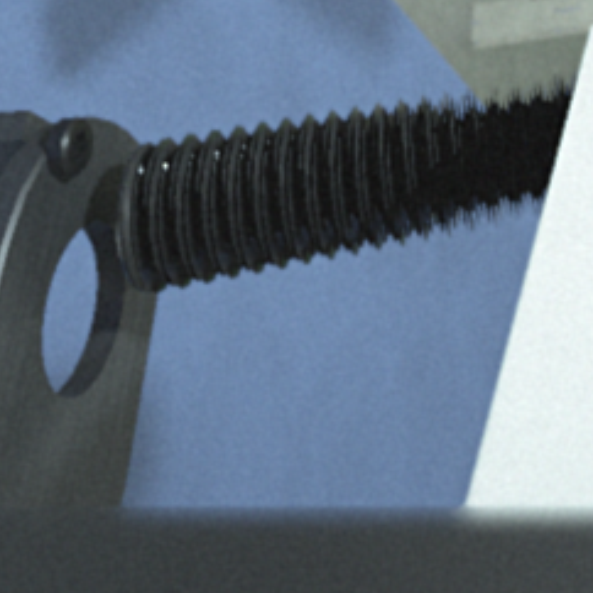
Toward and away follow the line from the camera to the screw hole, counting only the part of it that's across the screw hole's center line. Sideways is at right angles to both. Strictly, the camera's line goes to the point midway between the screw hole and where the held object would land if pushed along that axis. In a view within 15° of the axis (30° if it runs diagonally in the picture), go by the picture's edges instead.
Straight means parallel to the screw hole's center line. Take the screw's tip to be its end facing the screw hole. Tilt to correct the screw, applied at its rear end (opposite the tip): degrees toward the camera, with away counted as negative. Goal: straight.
3°

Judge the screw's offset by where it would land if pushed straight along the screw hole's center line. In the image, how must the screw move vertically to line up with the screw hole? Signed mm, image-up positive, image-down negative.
-8.4 mm

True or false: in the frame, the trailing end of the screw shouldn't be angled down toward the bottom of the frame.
False

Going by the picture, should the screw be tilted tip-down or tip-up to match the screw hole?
tip-up

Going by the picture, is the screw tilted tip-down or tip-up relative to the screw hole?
tip-down
